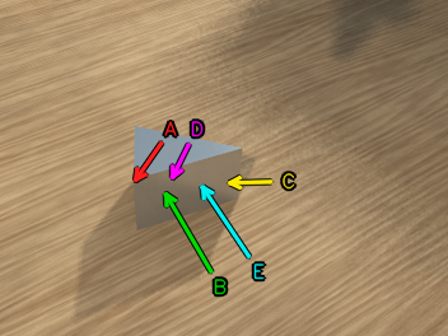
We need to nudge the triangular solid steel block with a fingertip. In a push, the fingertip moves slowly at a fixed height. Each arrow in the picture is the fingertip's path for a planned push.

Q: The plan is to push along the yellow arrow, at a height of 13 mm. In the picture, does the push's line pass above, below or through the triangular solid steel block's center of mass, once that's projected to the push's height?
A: Through it

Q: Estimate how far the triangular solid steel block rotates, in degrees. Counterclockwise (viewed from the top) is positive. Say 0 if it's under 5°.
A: 0
